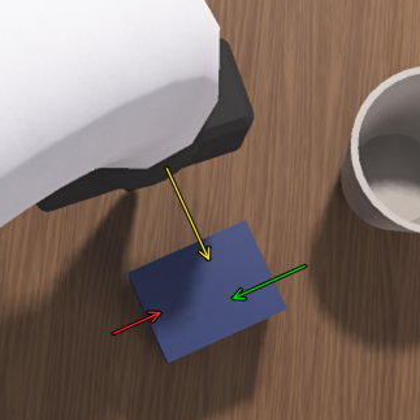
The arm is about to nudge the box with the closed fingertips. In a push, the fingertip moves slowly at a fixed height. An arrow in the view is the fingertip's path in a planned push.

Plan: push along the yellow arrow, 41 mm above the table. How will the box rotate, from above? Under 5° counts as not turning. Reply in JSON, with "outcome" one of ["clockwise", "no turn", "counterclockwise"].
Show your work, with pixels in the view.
The push goes from (166, 167) to (208, 258).
In the view, it goes mostly down.
The center of mass is at (203, 294).
The push's line passes right of the center of mass.
Pushing down, right of the center of mass, turns it clockwise.
Answer: {"outcome": "clockwise"}
